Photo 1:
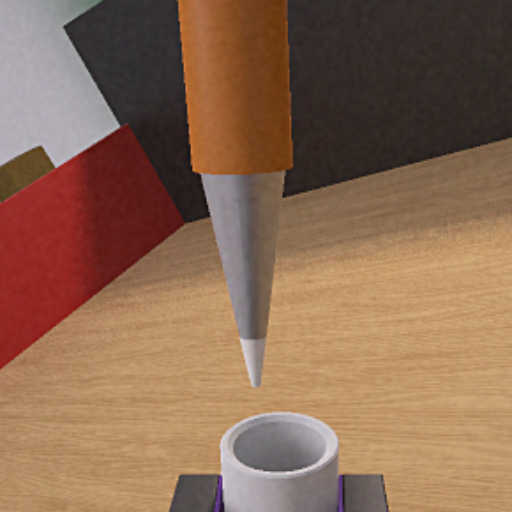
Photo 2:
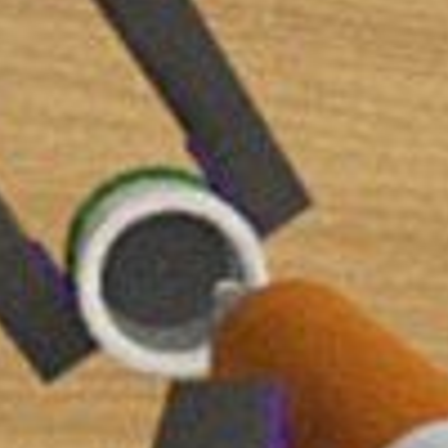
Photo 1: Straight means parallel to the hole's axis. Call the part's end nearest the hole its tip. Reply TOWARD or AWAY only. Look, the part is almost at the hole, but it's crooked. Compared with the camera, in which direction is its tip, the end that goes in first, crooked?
TOWARD
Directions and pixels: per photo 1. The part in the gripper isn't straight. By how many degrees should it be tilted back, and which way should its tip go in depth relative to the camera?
7°, tip away from the camera
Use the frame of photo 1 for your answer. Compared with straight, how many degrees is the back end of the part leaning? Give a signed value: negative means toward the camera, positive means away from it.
+7°
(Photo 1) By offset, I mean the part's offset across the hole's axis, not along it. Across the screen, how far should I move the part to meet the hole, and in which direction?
4.0 mm to the right
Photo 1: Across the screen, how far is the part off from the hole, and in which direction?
4.0 mm to the left
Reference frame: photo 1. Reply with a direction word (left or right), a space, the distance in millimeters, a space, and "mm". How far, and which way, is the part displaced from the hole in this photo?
left 4.0 mm
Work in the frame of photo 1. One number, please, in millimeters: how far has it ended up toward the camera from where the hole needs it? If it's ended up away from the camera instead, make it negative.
-2.9 mm
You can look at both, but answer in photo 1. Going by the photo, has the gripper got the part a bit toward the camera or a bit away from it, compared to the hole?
A bit away from the camera, 2.9 mm.
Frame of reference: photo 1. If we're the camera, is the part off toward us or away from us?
away from us
